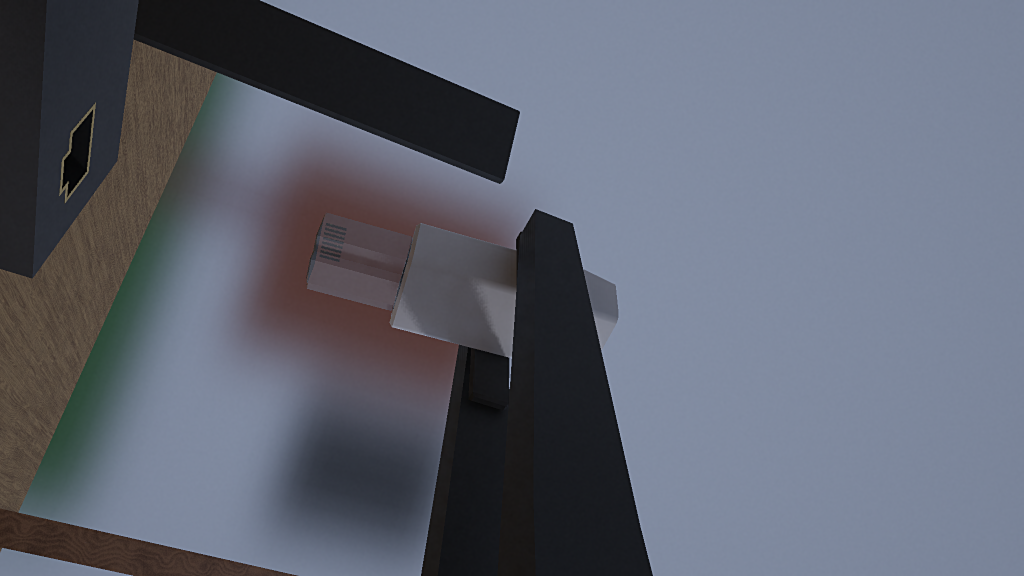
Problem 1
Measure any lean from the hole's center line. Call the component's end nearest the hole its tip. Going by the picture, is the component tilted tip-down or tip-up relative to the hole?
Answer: tip-down

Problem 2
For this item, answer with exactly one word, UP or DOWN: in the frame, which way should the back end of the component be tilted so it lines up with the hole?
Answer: DOWN

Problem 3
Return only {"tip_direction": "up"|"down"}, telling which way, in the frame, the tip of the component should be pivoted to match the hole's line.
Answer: {"tip_direction": "up"}

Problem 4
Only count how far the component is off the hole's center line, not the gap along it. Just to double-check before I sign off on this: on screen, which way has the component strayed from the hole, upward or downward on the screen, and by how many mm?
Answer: Downward, 2.3 mm

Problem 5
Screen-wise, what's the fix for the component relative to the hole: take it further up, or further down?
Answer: Take it further up on the screen.

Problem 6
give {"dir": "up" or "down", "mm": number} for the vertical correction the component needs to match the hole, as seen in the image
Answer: {"dir": "up", "mm": 2.3}

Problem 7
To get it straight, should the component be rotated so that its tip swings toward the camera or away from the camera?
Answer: Toward the camera

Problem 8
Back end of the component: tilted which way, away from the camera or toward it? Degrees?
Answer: Toward the camera, 6°

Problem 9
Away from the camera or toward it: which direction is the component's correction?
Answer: Toward the camera.

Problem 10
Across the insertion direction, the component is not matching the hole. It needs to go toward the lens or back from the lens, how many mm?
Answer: Toward the lens, 2.0 mm.

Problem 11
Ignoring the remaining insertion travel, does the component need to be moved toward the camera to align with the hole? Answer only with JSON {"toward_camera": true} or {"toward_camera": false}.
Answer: {"toward_camera": true}
